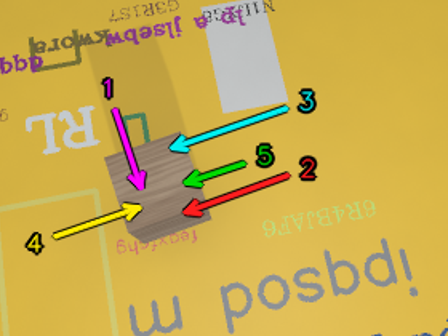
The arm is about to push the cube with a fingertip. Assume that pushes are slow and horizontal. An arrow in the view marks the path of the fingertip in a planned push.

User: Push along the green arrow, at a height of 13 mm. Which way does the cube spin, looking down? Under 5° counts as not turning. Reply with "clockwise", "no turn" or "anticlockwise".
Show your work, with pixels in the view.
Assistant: The push goes from (243, 163) to (186, 182).
In the view, it goes mostly left.
The center of mass is at (161, 190).
The push's line passes through the center of mass.
Pushing left, through the center of mass, slides it with almost no turn.
Answer: no turn
